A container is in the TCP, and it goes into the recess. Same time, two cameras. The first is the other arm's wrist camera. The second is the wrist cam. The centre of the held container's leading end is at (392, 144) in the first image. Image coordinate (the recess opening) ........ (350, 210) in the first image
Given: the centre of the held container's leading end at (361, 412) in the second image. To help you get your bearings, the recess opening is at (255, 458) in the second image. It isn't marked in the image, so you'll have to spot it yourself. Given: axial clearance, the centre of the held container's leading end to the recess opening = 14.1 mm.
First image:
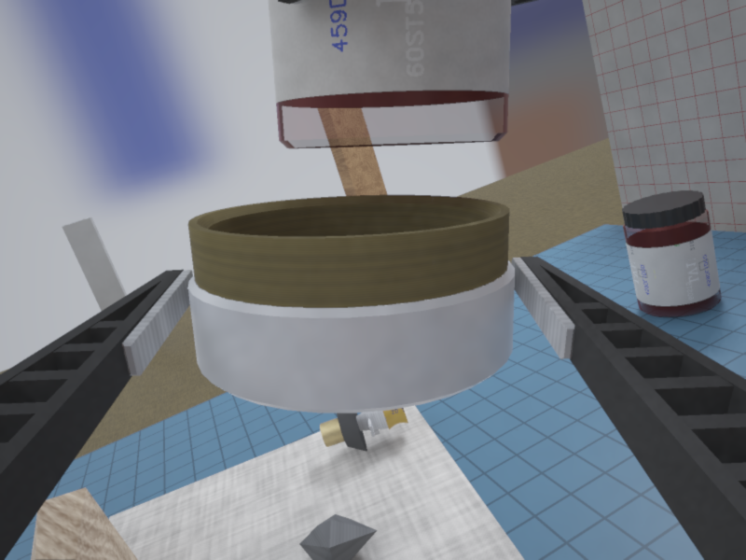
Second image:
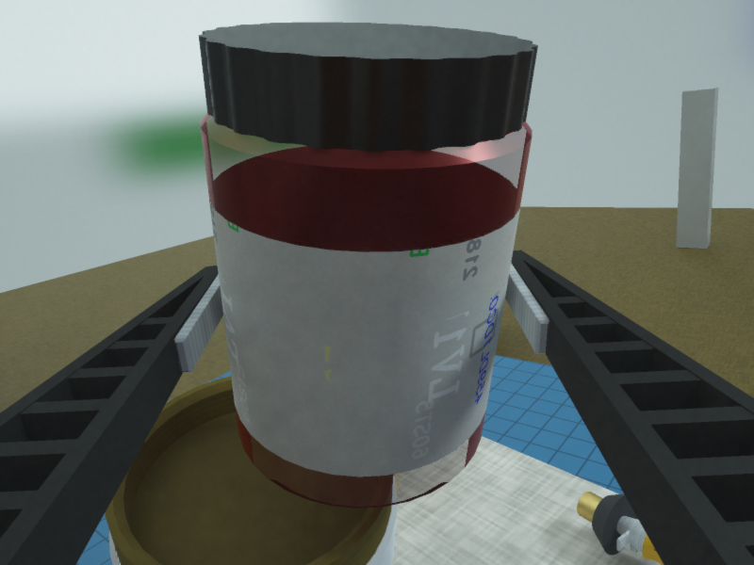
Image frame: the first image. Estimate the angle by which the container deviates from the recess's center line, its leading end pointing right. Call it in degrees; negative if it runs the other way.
0
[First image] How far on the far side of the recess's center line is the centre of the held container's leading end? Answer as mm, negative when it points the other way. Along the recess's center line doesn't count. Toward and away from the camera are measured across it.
24.4
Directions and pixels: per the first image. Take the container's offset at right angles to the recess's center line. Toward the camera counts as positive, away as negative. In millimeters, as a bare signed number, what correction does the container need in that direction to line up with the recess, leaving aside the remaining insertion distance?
24.4
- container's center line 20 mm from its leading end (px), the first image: (390, 64)
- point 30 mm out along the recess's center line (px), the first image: (344, 71)
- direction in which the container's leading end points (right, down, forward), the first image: [0.03, 0.97, 0.25]
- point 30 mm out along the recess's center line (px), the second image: (245, 365)
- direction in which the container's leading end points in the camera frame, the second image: [-0.03, 0.87, 0.49]
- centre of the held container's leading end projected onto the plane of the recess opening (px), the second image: (360, 453)
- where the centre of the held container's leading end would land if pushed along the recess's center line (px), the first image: (393, 198)
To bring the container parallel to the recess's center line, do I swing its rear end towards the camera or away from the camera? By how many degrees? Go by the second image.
0°
